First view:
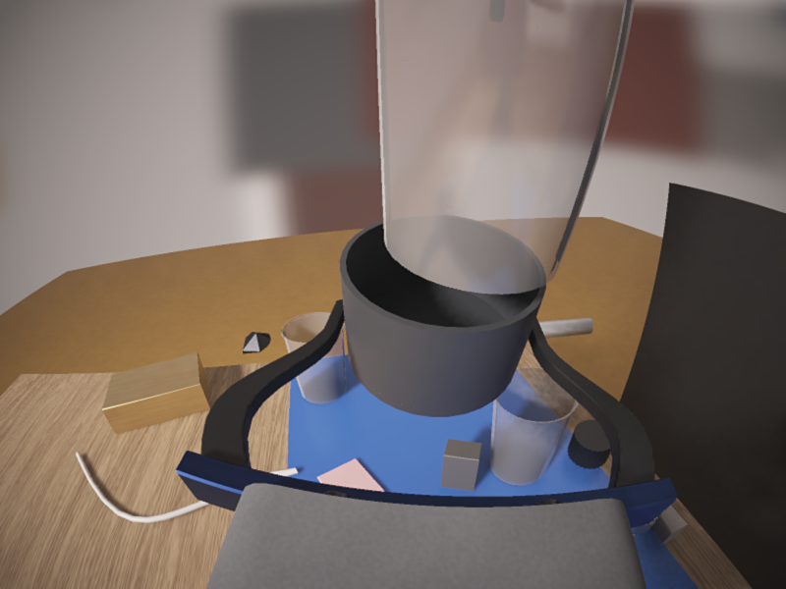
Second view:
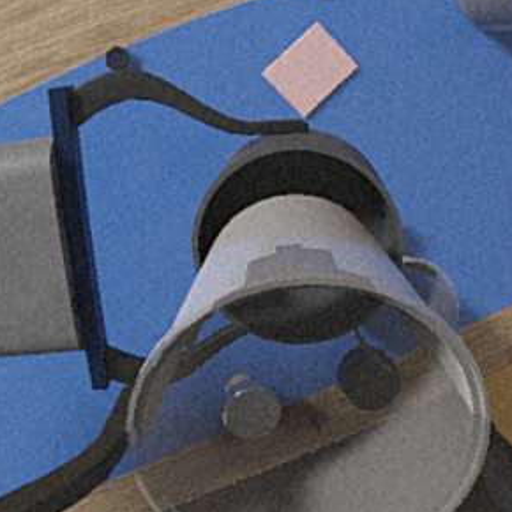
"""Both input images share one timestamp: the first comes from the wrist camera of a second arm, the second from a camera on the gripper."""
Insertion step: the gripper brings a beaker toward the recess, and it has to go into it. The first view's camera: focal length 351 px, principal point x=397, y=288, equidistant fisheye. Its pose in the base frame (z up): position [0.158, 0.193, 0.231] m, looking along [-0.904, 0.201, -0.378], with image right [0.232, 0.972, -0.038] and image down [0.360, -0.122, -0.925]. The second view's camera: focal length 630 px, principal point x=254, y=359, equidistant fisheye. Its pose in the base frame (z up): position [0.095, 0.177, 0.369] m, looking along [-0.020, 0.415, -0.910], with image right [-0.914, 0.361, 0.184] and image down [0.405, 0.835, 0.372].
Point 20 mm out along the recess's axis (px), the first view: x=452, y=194
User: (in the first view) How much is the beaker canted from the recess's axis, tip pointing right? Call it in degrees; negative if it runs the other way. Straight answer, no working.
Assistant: -1
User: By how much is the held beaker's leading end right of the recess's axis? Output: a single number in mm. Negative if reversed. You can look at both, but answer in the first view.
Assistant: 7.3
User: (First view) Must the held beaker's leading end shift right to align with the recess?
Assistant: No
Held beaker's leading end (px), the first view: x=473, y=242
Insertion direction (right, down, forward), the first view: [-0.03, 0.79, 0.61]
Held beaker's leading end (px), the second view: x=294, y=281
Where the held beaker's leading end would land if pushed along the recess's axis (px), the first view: x=469, y=262
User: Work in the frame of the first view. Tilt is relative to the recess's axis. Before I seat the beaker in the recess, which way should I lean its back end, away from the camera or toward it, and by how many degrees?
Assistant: Toward the camera, by 3 degrees.
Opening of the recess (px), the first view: x=444, y=258
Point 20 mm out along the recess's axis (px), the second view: x=297, y=273
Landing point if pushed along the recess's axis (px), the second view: x=295, y=273
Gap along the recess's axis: 6.7 mm
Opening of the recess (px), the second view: x=297, y=249
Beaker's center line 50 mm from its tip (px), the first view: x=498, y=55
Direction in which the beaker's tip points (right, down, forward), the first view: [-0.05, 0.82, 0.57]
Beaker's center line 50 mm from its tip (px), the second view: x=303, y=372
